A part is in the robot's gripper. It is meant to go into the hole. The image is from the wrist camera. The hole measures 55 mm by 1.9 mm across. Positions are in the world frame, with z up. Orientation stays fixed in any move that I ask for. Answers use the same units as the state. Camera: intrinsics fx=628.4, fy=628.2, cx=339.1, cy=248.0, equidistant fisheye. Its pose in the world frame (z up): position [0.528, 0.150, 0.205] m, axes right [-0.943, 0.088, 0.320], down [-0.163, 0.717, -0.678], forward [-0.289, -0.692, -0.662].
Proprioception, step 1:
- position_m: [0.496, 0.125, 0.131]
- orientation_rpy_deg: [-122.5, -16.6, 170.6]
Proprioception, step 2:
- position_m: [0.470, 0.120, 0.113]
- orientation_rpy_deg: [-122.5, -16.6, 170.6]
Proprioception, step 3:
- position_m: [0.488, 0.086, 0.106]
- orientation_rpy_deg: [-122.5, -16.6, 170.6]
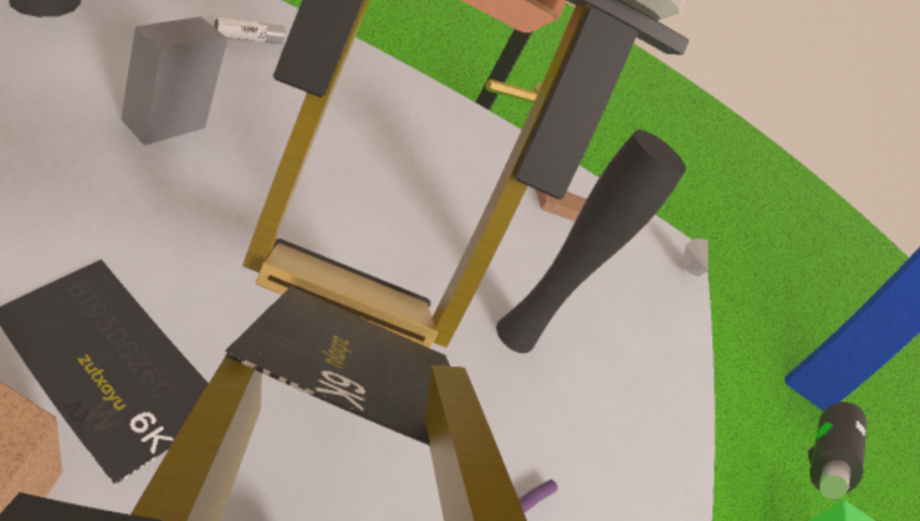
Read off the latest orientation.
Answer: [-122.5, -16.6, 170.6]
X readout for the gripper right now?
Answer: 0.488
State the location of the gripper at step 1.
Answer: [0.496, 0.125, 0.131]
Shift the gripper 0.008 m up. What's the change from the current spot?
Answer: [0.000, 0.000, 0.008]
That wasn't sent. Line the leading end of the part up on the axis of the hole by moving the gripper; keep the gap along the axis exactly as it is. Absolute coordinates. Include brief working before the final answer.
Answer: Now at [0.488, 0.086, 0.106]
Move by [0.007, -0.002, 0.000]
x: 0.488 + 0.007 = 0.495
y: 0.086 - 0.002 = 0.084
z: 0.106 + 0.000 = 0.106
=> [0.495, 0.084, 0.106]
